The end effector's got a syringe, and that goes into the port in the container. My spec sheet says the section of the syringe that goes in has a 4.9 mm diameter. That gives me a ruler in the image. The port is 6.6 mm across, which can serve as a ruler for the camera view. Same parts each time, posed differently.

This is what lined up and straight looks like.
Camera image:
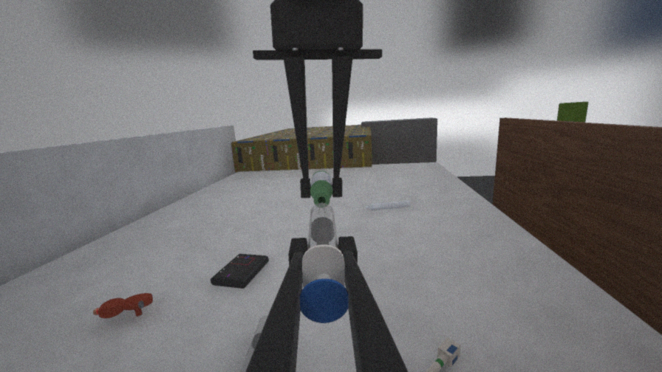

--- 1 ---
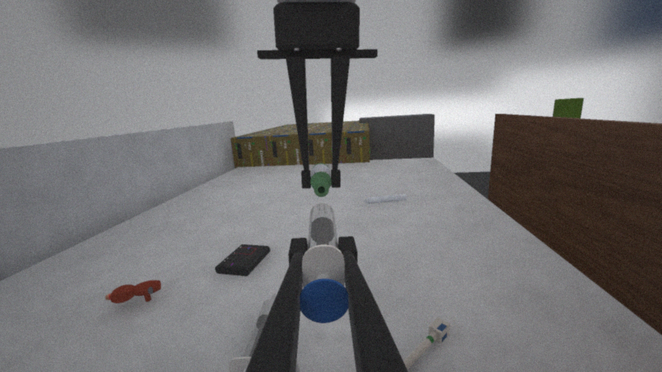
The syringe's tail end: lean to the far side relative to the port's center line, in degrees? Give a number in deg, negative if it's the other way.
-1
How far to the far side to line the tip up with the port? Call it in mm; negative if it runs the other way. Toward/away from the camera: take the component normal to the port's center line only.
-2
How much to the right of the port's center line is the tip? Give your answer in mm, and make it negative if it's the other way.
0
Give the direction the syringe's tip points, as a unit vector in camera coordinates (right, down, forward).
[-0.04, -0.30, 0.95]

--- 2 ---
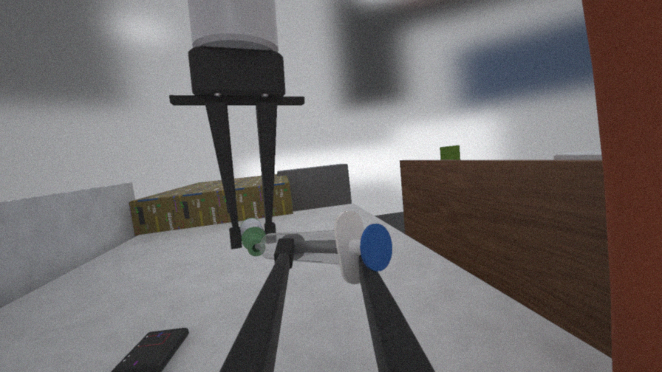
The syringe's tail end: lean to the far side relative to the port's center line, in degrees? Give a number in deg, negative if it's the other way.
-9
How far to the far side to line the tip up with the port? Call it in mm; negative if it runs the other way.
4
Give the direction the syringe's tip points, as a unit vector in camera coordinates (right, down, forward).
[-0.67, 0.15, 0.73]

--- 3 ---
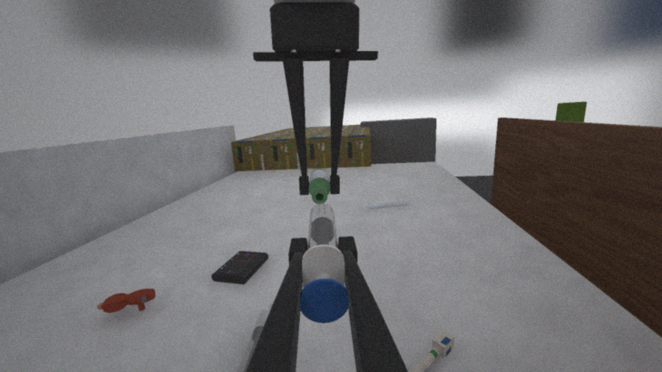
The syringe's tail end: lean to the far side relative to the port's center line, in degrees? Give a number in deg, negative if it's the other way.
0
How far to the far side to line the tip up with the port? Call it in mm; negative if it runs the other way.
0
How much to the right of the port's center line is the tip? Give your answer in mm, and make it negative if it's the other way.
2
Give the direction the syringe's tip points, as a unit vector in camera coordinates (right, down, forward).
[-0.04, -0.30, 0.95]

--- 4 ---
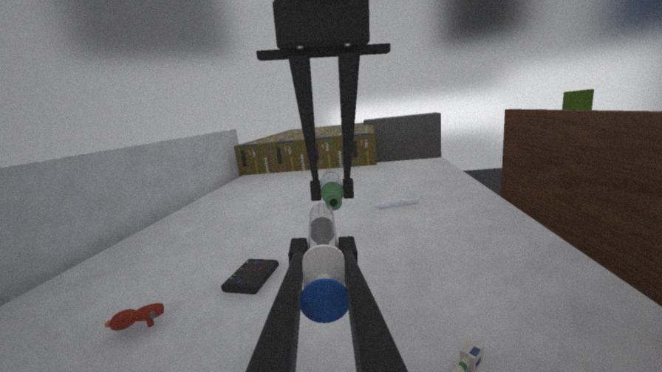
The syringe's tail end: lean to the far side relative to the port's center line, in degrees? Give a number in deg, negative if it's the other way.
0
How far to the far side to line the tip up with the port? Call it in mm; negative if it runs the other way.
0
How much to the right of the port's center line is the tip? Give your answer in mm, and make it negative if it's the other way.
-10
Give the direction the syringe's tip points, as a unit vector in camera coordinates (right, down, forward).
[-0.05, -0.30, 0.95]

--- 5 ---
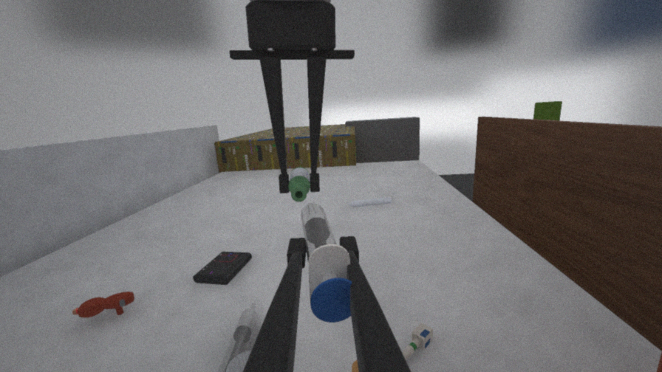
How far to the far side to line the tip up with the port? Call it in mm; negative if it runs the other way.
-1
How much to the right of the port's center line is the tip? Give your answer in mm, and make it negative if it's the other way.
9
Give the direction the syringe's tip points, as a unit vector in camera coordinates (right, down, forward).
[-0.16, -0.30, 0.94]

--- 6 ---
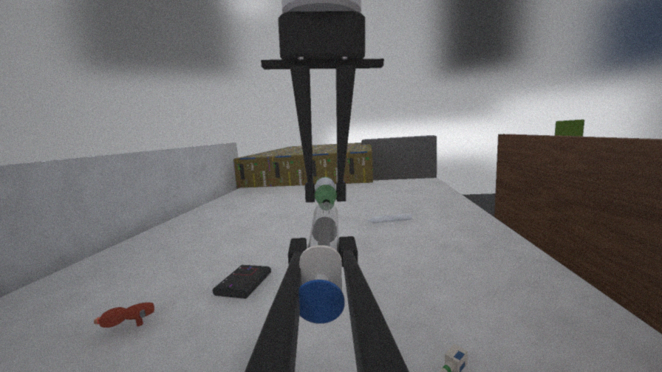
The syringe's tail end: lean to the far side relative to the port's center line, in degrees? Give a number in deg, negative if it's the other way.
4
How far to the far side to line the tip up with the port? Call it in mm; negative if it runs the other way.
3
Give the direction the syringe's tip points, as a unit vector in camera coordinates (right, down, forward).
[0.01, -0.31, 0.95]

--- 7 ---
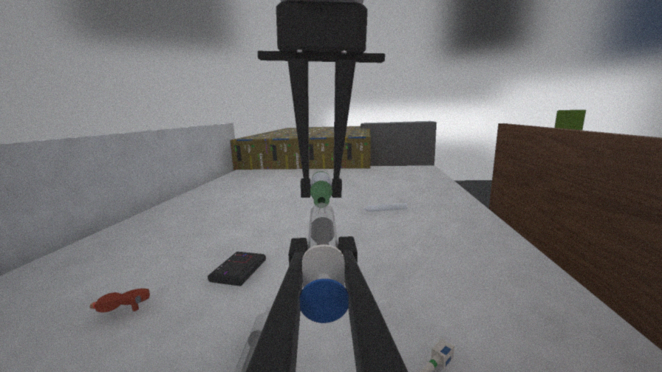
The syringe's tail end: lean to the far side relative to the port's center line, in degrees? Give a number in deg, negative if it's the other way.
0
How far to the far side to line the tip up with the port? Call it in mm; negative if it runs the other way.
1
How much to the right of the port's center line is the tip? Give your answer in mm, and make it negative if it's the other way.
0
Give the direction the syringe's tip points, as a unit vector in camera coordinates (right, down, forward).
[-0.04, -0.30, 0.95]
